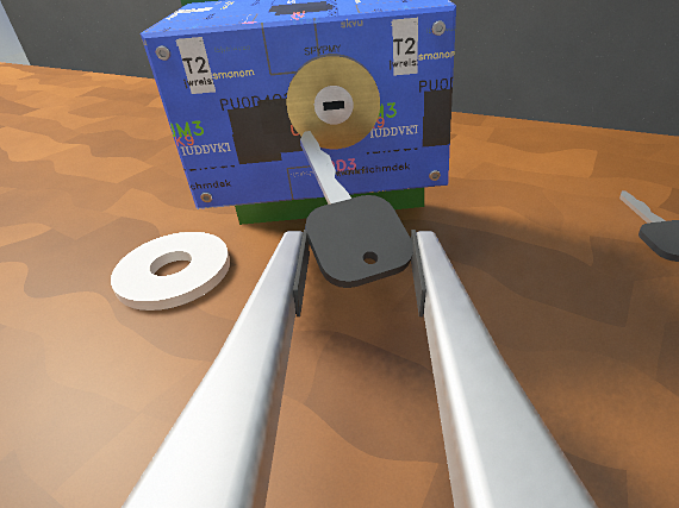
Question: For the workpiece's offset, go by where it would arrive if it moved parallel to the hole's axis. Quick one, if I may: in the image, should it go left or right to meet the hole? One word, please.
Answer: right

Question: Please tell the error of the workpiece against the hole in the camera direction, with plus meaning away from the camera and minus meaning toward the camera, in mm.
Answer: +8.2 mm

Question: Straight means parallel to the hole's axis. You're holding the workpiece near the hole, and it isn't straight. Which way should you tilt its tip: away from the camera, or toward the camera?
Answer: away

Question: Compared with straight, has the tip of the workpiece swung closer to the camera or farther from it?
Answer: closer

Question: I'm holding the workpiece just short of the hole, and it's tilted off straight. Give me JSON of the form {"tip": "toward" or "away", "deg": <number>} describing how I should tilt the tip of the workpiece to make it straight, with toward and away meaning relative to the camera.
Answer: {"tip": "away", "deg": 20}

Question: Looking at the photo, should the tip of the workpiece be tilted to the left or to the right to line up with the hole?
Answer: To the right.

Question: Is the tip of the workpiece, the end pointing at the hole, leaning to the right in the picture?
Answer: No

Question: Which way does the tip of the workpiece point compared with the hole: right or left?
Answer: Left
